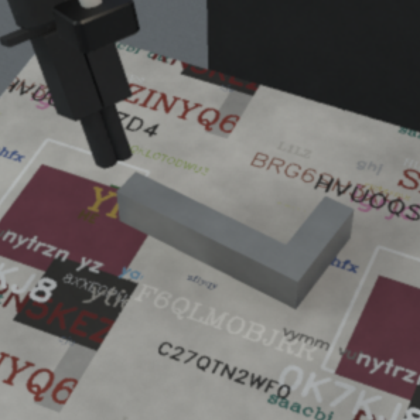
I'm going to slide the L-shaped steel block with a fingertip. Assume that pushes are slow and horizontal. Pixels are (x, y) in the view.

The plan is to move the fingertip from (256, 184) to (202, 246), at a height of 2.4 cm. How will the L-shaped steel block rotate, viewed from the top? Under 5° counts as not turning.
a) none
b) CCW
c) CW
b
